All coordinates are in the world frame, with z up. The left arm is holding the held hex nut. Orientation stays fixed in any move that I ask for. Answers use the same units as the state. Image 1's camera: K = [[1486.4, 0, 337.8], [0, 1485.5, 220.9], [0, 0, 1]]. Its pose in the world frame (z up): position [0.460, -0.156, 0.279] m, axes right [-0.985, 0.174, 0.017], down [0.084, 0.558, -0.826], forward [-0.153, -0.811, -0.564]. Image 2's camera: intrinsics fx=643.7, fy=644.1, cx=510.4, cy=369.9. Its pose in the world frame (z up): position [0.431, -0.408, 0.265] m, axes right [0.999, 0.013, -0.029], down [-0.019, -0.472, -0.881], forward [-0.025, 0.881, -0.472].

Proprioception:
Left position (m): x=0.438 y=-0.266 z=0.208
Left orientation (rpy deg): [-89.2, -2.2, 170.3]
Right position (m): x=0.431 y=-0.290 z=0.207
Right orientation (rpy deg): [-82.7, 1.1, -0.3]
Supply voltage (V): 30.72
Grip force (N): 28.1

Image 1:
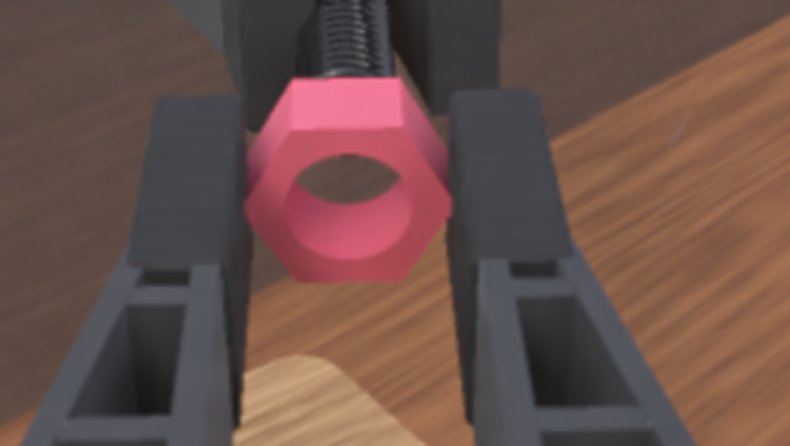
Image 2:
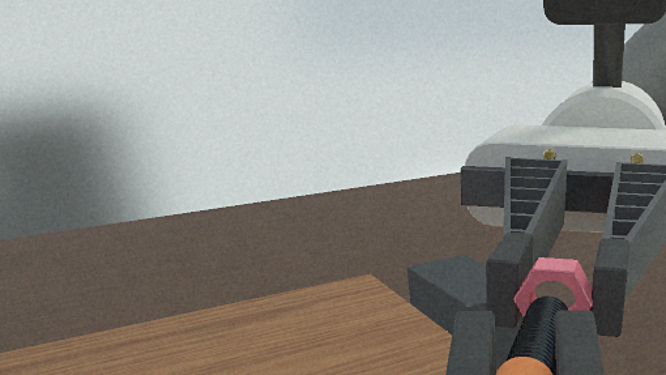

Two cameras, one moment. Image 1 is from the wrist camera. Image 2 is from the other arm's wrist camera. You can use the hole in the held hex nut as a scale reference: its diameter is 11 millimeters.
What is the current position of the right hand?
x=0.431 y=-0.290 z=0.207

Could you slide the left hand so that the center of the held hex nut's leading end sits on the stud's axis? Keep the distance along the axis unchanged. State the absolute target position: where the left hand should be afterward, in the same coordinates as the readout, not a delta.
x=0.438 y=-0.266 z=0.208
